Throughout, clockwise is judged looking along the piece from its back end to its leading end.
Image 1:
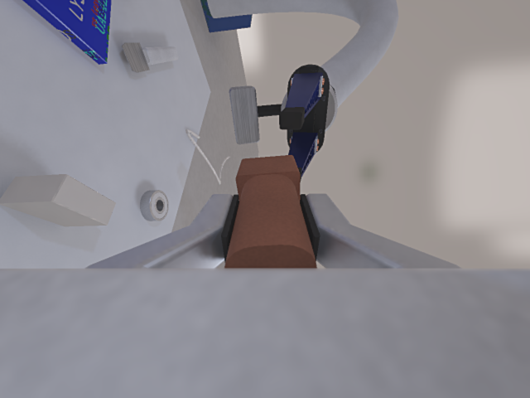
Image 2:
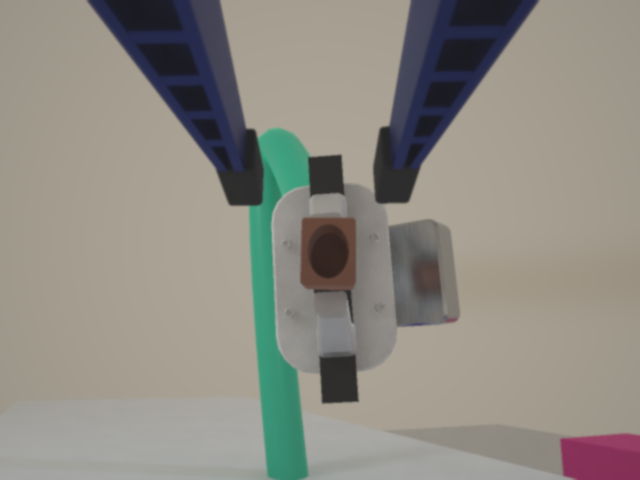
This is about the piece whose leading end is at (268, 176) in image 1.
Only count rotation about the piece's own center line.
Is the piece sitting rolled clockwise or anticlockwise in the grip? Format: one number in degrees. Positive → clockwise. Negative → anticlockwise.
-4

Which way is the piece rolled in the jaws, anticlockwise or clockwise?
anticlockwise
